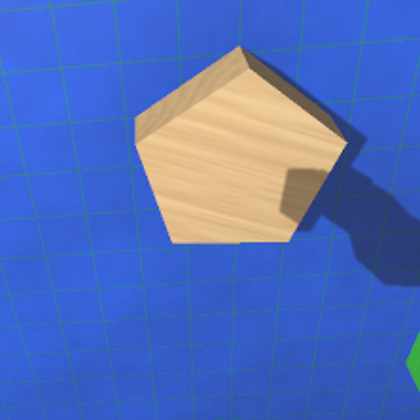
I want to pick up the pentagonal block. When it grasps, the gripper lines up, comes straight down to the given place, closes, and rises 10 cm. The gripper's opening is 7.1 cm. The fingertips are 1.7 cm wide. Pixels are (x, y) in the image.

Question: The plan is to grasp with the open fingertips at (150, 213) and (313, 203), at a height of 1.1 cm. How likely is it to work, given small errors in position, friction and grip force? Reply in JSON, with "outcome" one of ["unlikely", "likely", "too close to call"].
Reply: {"outcome": "likely"}
